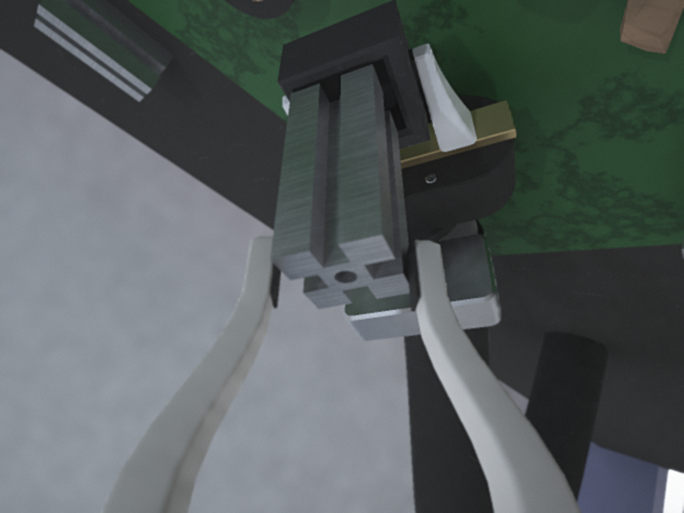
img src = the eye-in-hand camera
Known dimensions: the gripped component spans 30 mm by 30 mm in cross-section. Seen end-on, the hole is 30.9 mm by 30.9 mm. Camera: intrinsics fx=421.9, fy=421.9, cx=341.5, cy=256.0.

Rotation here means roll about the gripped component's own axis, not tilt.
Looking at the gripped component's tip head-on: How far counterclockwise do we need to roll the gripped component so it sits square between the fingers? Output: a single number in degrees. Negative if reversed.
+24
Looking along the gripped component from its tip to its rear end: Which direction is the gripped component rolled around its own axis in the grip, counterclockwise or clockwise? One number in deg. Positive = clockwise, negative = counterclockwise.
+24
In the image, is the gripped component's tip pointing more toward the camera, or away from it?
away
